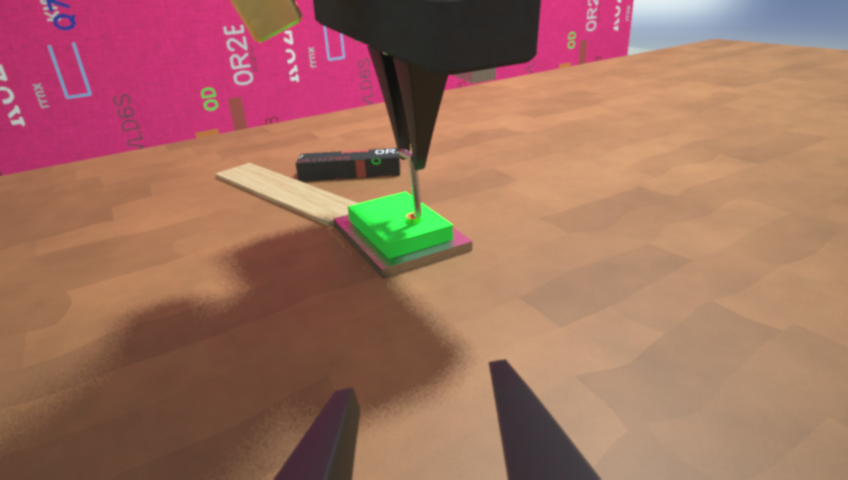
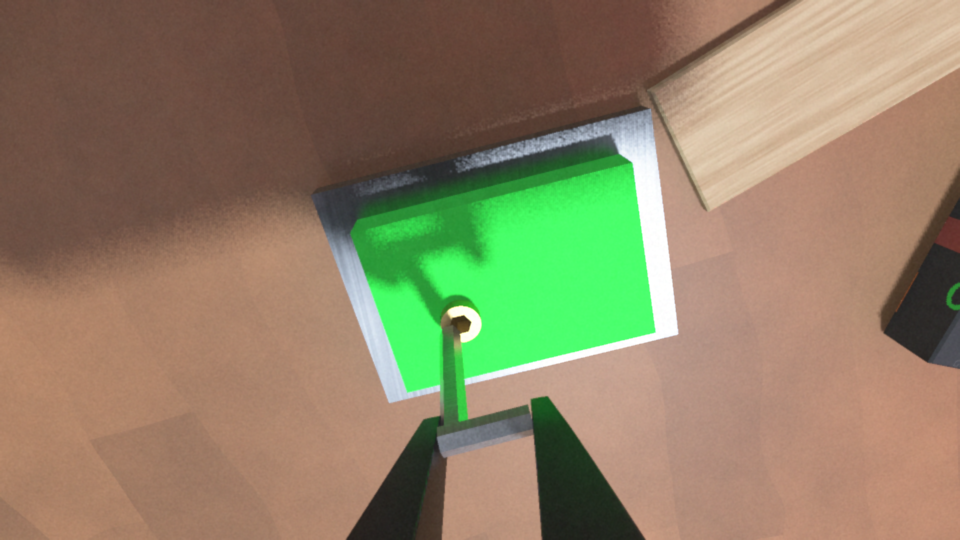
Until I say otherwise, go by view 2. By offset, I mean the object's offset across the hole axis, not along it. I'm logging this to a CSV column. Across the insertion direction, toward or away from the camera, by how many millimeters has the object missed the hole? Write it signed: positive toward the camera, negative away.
-2
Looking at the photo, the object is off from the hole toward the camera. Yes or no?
No
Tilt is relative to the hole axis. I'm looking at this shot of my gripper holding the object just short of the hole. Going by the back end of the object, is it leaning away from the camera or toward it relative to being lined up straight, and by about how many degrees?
Toward the camera, 2°
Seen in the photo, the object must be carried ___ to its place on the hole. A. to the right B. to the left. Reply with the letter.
A
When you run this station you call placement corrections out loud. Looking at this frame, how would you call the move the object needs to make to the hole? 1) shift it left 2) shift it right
2
